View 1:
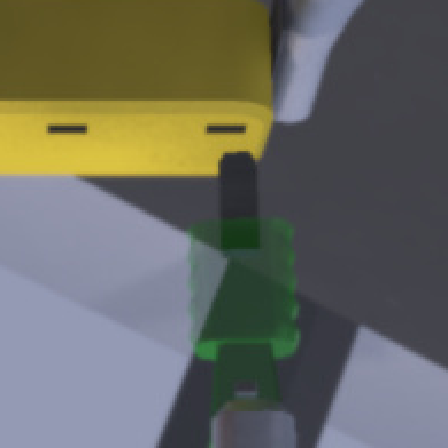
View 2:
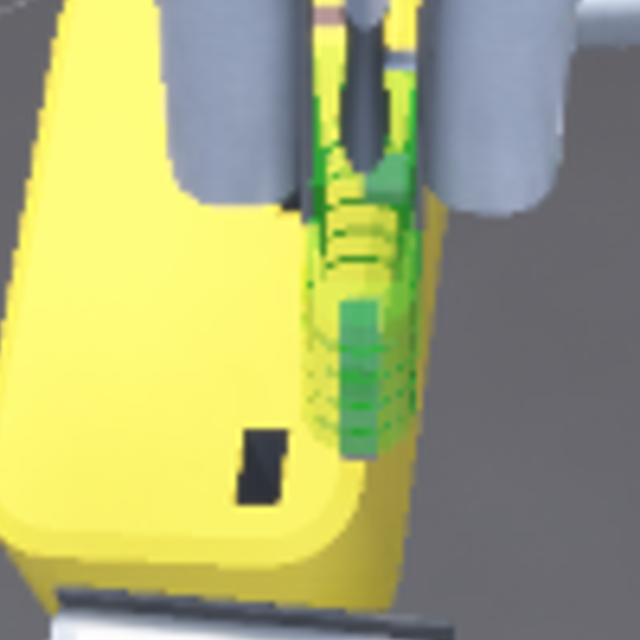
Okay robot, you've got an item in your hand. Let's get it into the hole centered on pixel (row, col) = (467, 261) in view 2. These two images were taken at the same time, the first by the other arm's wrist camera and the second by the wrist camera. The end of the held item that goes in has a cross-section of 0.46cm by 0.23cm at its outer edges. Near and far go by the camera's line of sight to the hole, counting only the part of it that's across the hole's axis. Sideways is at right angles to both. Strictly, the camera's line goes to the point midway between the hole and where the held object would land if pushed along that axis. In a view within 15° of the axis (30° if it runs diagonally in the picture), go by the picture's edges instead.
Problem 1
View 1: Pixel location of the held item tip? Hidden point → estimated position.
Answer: (237, 154)
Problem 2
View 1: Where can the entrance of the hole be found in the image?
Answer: (225, 129)
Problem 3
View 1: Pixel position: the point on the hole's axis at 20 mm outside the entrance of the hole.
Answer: (230, 276)
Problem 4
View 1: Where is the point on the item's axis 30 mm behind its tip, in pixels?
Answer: (245, 383)
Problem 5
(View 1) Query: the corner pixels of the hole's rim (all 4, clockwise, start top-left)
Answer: (206, 124), (247, 124), (244, 133), (204, 133)
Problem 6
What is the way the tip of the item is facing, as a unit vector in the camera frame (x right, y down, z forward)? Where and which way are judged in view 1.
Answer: [0.02, -0.89, 0.46]
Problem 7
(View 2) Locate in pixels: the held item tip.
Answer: (358, 435)
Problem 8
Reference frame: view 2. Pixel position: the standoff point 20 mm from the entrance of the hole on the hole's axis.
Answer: (193, 321)
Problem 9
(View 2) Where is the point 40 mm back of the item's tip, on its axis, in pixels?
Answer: (364, 96)
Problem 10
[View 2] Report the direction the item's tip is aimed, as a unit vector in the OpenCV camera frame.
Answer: [-0.05, 0.42, 0.91]
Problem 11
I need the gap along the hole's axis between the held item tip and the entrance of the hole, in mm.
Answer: 6 mm
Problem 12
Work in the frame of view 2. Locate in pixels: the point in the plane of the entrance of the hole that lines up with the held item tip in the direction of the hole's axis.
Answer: (376, 479)
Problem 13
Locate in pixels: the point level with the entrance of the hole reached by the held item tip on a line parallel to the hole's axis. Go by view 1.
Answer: (235, 106)
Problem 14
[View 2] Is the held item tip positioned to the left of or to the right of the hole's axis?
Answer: Right
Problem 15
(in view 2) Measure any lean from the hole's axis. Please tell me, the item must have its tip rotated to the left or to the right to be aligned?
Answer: To the right.
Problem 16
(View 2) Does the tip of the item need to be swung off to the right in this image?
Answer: Yes.
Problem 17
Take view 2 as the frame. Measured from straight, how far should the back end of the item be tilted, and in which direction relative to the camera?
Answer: 4°, away from the camera
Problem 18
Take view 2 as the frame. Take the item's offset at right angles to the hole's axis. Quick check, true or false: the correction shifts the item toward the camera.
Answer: False
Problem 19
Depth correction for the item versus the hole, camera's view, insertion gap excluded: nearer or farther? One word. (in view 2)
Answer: farther
